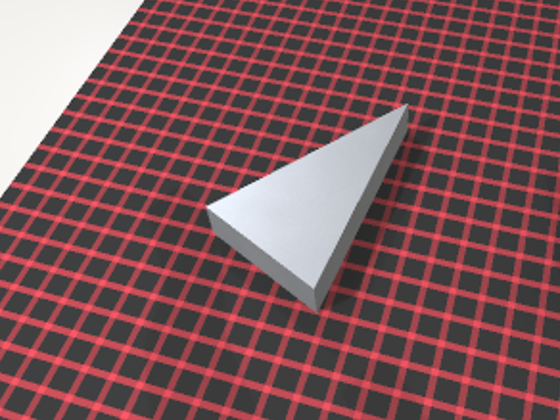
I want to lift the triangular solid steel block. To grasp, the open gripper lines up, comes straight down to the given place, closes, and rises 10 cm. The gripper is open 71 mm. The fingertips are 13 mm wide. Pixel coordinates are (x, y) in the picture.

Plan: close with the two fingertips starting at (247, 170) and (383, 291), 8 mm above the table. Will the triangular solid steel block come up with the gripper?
Yes
